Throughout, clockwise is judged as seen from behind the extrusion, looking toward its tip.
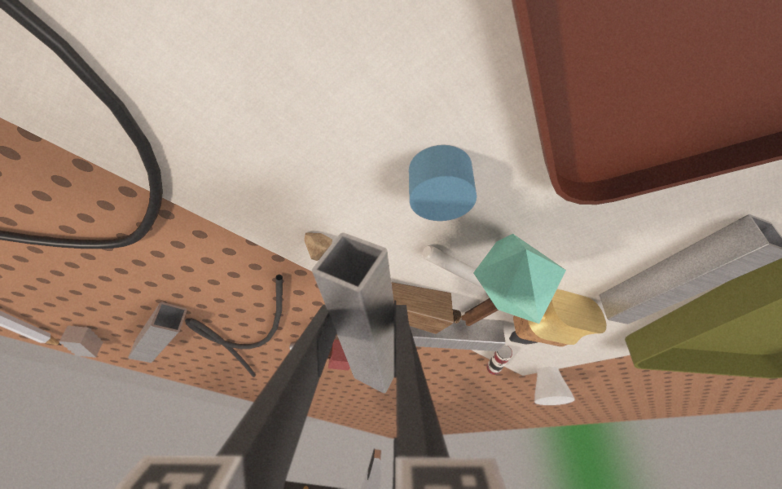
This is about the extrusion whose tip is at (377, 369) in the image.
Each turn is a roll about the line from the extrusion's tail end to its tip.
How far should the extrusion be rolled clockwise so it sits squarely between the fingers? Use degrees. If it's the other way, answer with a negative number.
-27

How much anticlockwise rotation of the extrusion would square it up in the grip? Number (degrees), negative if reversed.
+27

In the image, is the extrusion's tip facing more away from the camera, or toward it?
away
